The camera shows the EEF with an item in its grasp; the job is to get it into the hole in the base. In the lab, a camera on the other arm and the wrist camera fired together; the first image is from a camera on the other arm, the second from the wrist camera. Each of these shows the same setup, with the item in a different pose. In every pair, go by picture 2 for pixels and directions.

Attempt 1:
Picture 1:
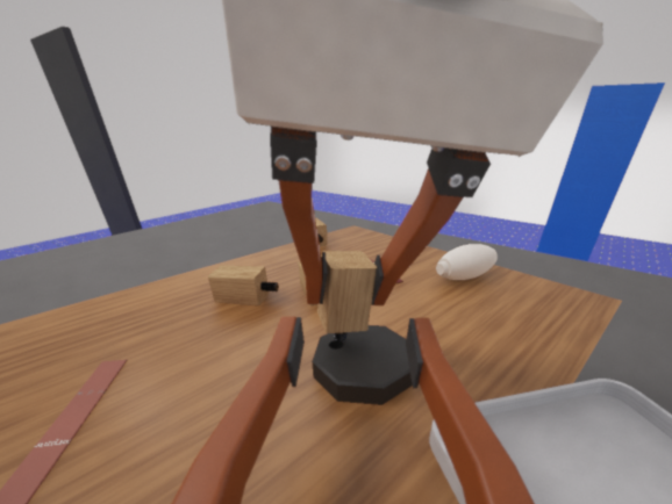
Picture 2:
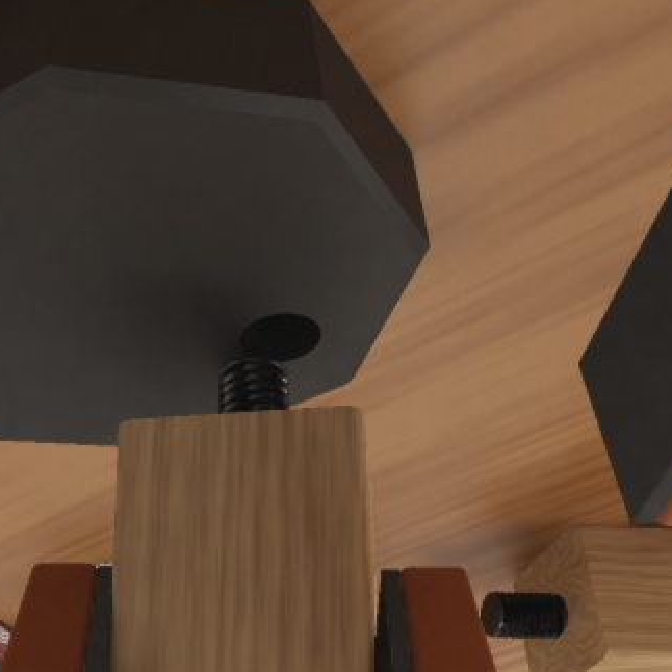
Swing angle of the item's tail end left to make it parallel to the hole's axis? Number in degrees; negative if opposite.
-6
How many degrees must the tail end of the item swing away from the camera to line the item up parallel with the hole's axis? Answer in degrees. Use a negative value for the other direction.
+1
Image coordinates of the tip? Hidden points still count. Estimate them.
(254, 374)
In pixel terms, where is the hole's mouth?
(280, 338)
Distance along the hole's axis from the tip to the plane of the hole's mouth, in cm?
0.16 cm

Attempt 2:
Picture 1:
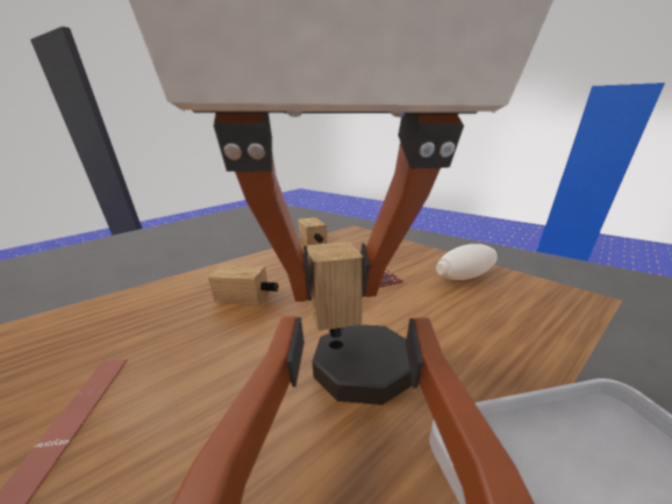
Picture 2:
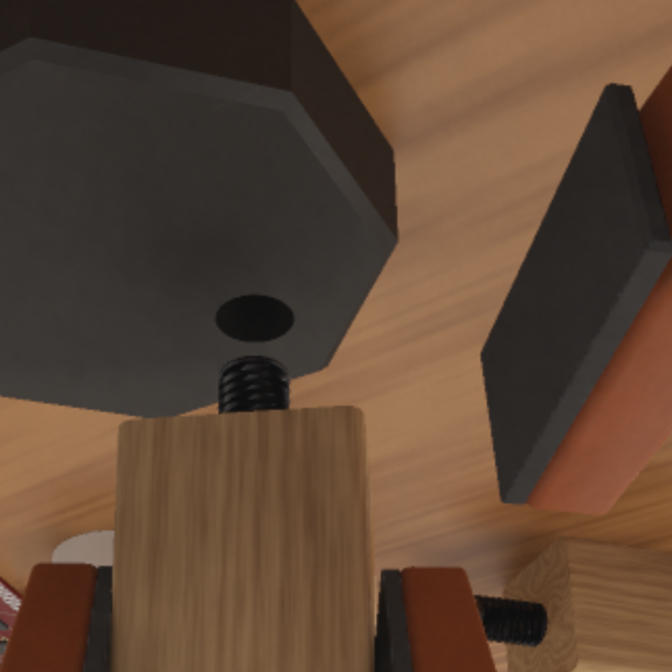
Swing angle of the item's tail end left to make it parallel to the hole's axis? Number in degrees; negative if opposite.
0
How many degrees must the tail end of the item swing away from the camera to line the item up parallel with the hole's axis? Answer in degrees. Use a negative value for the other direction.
0
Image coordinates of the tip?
(254, 374)
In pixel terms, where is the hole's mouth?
(254, 319)
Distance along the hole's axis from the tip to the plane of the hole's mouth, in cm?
0.92 cm

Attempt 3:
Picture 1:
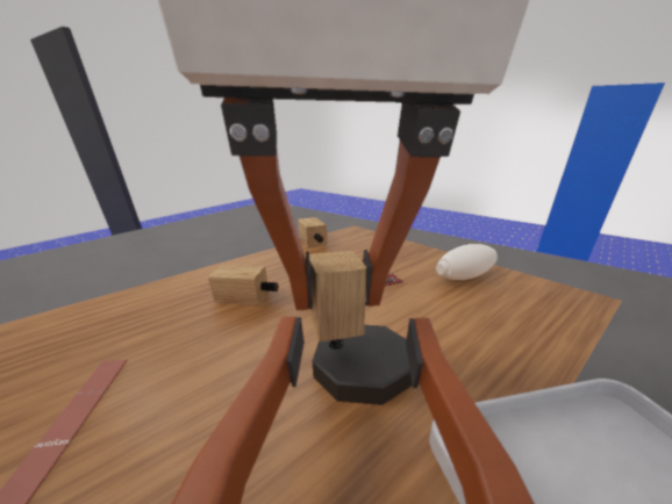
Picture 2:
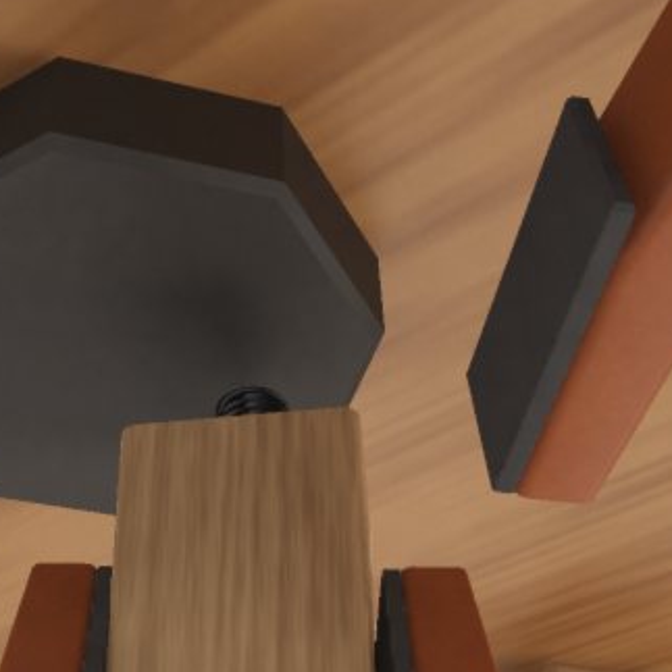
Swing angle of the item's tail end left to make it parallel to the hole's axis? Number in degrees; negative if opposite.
-1
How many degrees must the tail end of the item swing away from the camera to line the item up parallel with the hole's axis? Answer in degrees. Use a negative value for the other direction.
+1
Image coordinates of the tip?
(253, 409)
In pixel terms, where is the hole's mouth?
(252, 412)
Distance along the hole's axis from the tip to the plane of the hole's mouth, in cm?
0.59 cm

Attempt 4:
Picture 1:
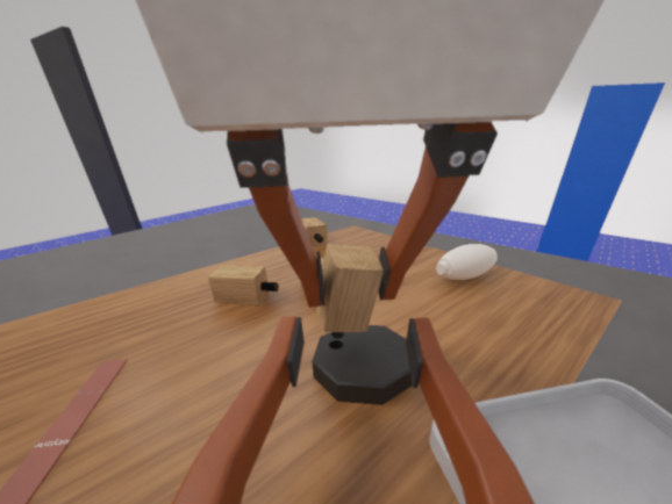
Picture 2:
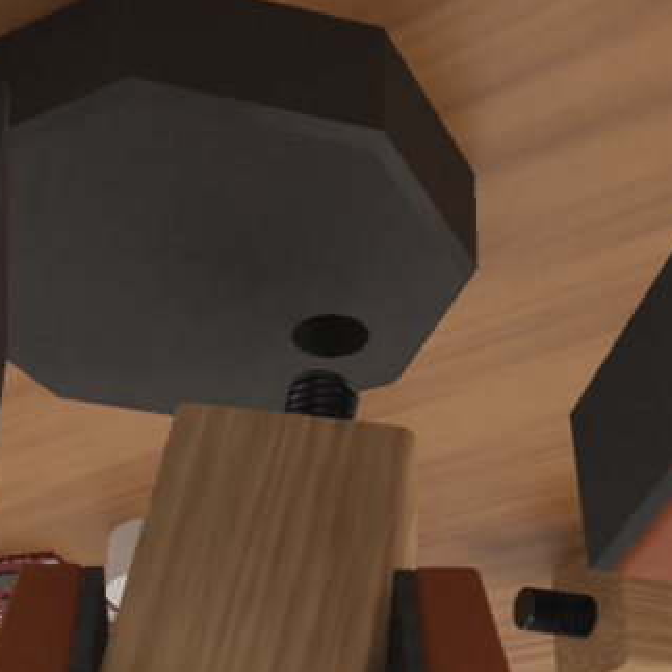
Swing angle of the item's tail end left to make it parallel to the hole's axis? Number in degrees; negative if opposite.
-10
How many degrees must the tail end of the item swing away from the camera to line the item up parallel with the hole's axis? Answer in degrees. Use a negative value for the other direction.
+7
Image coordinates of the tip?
(325, 391)
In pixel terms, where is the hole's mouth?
(330, 336)
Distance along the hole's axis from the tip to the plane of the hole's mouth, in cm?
0.97 cm

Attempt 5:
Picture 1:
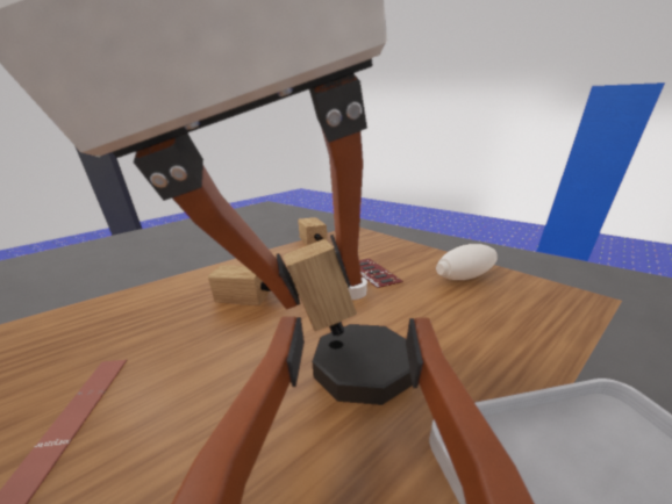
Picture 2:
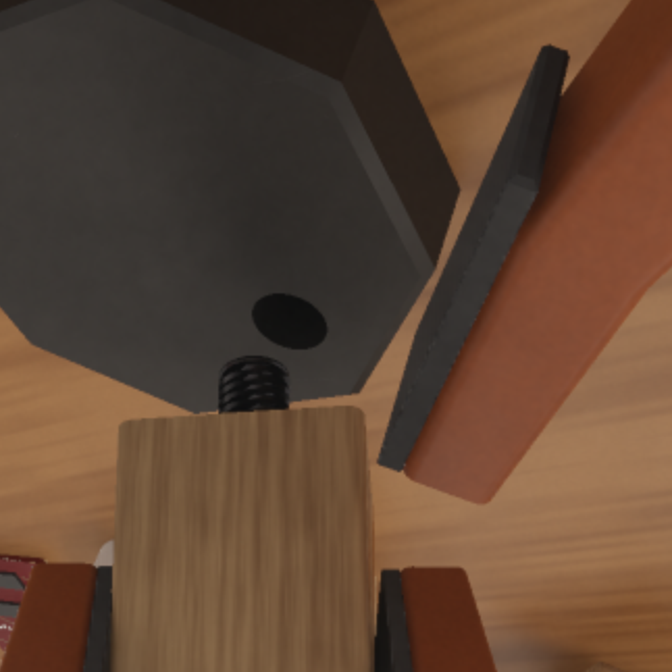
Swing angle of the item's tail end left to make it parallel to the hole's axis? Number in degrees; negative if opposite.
+17
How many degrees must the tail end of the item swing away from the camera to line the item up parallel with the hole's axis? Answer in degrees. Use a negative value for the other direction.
-2
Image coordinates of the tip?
(254, 374)
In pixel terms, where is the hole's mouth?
(289, 322)
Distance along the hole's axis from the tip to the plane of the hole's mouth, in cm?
1.06 cm

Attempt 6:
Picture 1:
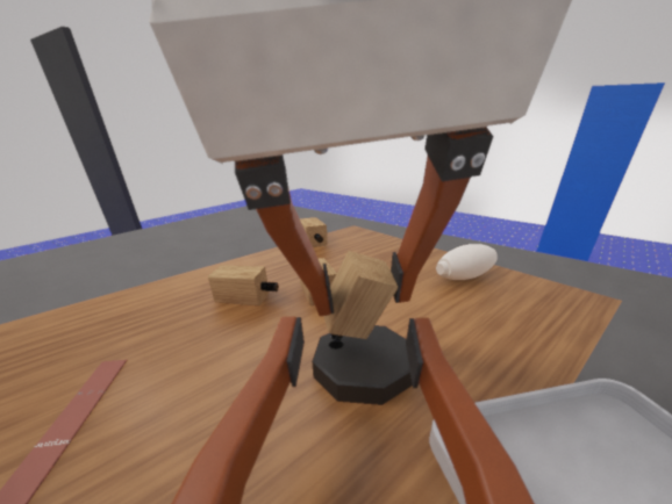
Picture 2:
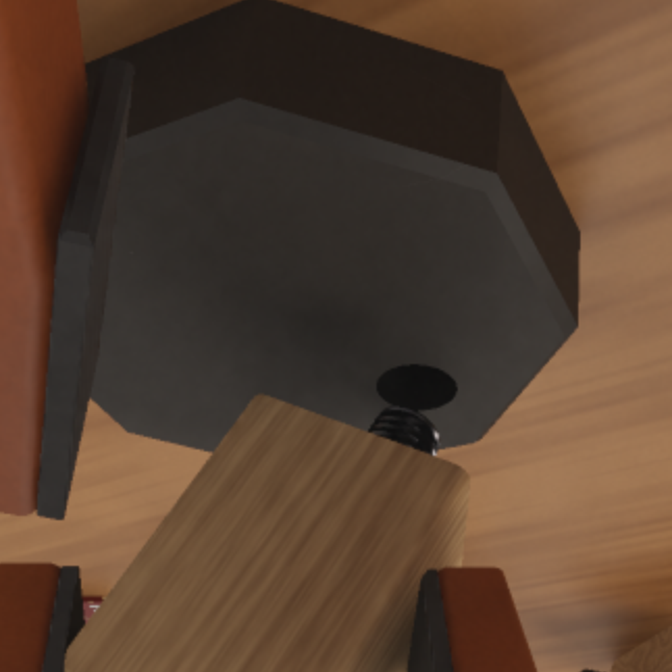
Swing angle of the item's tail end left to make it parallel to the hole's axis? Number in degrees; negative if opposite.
-22
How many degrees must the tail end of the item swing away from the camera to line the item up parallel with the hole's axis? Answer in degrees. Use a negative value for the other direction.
+11
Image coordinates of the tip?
(409, 431)
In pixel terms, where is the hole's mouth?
(416, 388)
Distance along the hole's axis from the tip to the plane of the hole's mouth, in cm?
0.39 cm
